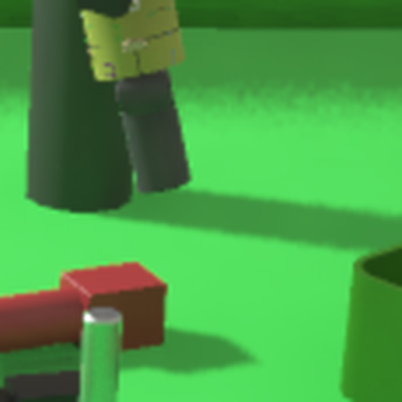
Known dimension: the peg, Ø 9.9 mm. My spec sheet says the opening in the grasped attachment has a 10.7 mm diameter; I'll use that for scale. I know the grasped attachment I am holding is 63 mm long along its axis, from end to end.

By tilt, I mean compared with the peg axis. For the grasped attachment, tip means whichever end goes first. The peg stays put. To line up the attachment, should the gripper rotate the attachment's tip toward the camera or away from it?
Rotate the tip 8.3° away from the camera.
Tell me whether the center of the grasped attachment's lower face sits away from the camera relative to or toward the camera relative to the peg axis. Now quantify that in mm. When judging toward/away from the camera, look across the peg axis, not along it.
Hard to tell from this view: probably between 19.0 mm away and 29.0 mm away. I'd look again from closer, or from another side.
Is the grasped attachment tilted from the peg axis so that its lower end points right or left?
right
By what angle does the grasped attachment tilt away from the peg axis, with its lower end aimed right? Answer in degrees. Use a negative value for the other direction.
15.2
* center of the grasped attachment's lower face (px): (164, 186)
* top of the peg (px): (103, 313)
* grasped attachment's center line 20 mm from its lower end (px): (149, 110)
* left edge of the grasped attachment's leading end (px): (137, 191)
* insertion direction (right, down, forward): [-0.03, 0.90, 0.44]
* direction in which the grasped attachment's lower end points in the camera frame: [0.22, 0.93, 0.29]
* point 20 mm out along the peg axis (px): (107, 240)
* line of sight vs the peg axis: 67.4 degrees
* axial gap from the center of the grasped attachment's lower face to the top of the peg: 27.0 mm
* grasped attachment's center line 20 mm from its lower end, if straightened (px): (169, 111)
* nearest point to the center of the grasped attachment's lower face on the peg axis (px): (108, 213)
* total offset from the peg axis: 27.0 mm
